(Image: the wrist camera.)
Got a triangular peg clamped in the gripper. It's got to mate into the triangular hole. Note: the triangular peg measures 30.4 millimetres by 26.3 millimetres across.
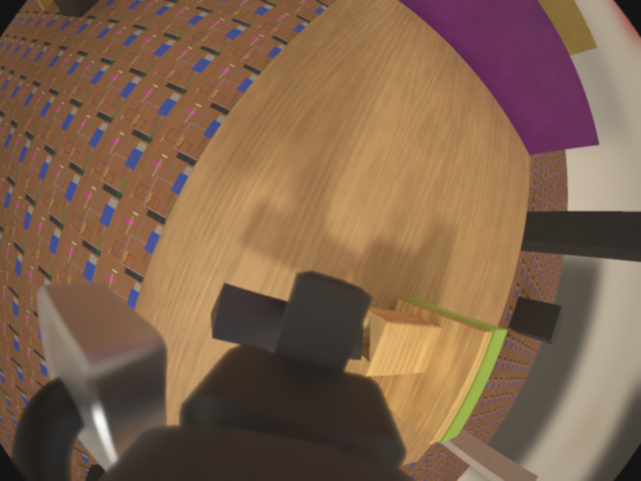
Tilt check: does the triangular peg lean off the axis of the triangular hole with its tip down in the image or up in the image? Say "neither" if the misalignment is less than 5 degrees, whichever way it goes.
neither
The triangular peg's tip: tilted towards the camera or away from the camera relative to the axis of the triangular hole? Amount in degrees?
away, 7.8 degrees
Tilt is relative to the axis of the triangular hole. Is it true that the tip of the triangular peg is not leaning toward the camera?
Yes
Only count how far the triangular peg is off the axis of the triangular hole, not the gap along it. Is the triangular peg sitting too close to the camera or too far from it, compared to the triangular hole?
Too close
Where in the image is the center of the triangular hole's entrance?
[361, 339]
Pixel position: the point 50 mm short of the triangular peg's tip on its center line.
[294, 330]
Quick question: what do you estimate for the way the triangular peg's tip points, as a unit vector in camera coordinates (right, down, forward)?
[0.82, 0.34, 0.45]
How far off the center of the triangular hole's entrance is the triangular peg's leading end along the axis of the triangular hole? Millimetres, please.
8 mm
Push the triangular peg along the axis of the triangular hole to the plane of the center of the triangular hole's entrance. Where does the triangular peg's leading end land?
[363, 340]
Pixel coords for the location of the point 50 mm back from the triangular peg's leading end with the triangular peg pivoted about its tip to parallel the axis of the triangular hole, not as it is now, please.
[290, 331]
